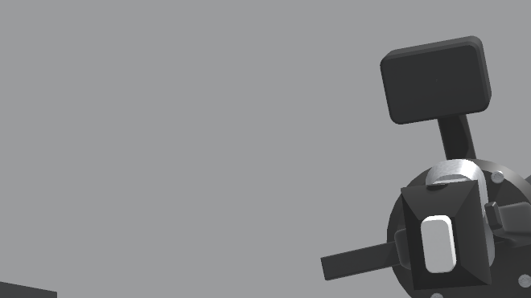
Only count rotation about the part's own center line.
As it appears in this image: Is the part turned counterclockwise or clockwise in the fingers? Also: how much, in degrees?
7° clockwise

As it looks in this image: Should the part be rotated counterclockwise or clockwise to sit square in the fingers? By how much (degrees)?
7° counterclockwise

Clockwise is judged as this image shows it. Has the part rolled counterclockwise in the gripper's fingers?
No

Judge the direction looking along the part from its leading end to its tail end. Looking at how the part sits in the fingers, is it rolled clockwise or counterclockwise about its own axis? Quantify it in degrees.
7° clockwise
